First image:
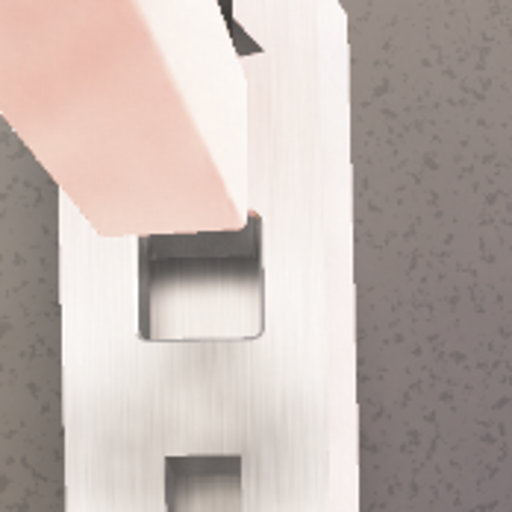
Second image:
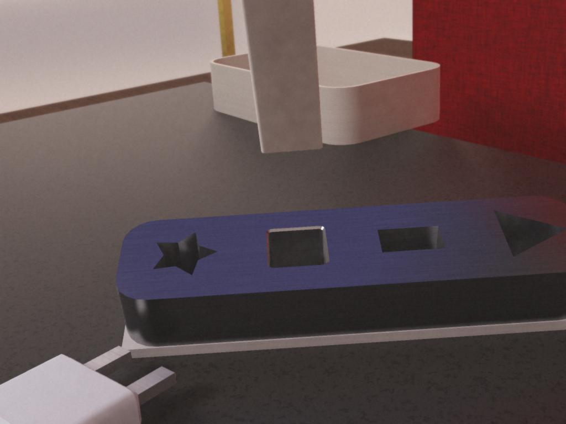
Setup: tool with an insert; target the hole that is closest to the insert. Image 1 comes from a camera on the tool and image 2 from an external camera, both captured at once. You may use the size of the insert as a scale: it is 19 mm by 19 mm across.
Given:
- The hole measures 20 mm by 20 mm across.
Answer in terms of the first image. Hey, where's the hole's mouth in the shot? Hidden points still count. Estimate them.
[198, 276]

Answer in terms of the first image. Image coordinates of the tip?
[172, 159]

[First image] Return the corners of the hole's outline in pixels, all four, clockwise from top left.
[135, 216], [258, 213], [261, 335], [138, 338]

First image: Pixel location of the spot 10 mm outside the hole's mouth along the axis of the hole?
[194, 256]

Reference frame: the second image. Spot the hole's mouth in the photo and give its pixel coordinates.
[296, 246]

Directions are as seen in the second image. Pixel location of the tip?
[291, 132]

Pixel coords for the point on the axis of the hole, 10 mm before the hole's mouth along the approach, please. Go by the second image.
[295, 224]

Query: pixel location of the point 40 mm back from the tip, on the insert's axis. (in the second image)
[280, 23]

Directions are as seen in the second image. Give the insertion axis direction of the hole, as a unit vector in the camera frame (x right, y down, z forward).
[0.05, 0.79, 0.61]

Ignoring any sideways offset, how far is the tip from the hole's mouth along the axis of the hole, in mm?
47 mm

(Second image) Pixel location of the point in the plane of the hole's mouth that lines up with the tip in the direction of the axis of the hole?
[297, 247]

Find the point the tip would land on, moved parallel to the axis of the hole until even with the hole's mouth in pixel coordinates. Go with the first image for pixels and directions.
[195, 276]

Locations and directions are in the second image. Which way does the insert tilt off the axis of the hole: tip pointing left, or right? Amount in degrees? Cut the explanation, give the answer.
right, 2°

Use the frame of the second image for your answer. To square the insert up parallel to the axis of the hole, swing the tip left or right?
left

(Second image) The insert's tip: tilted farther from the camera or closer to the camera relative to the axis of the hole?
farther

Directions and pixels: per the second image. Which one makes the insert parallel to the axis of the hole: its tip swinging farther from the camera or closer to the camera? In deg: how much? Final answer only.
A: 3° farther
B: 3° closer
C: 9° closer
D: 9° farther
C

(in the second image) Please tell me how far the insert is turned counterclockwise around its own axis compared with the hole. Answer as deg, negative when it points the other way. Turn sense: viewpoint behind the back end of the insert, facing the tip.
-1

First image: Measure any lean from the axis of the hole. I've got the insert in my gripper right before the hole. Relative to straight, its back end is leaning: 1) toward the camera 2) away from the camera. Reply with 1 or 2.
2

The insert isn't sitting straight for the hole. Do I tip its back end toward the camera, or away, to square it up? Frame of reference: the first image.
Toward
